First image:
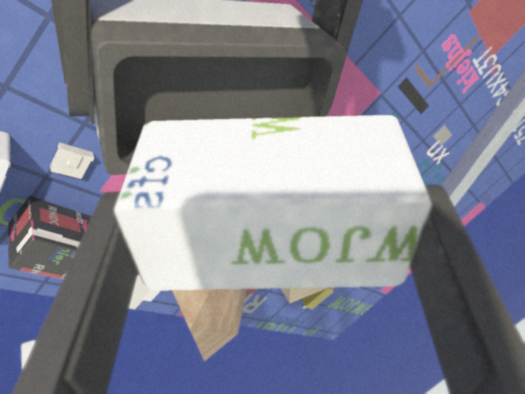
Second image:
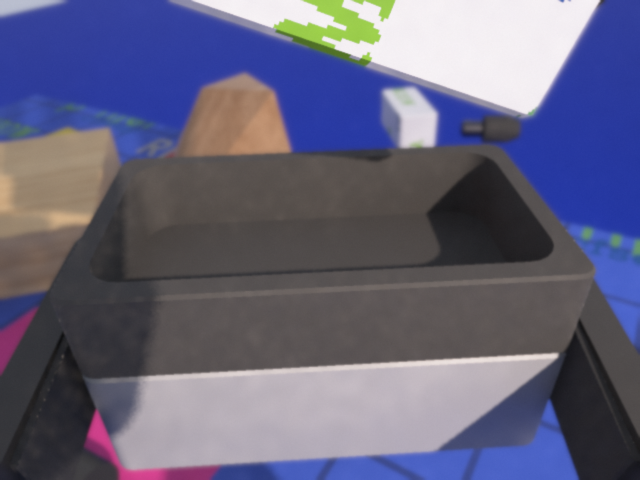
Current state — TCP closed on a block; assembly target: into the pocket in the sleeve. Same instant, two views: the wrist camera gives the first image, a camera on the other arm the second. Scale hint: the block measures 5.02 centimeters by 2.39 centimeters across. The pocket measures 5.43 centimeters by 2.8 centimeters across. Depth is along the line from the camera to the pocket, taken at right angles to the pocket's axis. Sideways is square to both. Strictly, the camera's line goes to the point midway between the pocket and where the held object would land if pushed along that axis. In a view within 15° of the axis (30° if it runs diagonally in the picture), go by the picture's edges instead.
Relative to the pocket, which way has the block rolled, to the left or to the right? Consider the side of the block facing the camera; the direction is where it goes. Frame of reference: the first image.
Left
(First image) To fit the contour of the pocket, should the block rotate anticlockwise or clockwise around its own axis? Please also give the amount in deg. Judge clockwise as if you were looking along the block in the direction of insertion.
Clockwise, 12°
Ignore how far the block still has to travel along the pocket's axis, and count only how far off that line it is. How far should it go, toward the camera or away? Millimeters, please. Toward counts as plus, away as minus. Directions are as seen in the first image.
+0.8 mm
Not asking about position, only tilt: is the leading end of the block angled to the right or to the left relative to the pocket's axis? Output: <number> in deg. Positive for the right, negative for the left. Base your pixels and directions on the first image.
+20
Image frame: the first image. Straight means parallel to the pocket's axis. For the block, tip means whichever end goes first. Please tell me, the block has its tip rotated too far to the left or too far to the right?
Too far to the right.
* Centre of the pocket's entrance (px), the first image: (229, 111)
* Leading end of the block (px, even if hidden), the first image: (270, 163)
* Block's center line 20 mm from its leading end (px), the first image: (272, 234)
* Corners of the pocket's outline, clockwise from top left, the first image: (111, 55), (336, 57), (310, 148), (117, 166)
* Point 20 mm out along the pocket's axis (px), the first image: (259, 157)
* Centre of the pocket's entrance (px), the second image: (319, 205)
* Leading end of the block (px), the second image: (301, 26)
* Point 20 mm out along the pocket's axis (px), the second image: (316, 51)
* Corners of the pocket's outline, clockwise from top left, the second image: (138, 165), (487, 151), (567, 260), (78, 284)
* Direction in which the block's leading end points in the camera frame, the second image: [-0.35, 0.82, 0.46]
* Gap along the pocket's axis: 22.8 mm
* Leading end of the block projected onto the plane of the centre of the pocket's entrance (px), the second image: (308, 206)
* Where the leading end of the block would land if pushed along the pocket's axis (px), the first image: (235, 110)
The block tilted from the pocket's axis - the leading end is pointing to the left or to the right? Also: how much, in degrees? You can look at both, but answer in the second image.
Left, 22°
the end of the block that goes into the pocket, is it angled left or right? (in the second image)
left
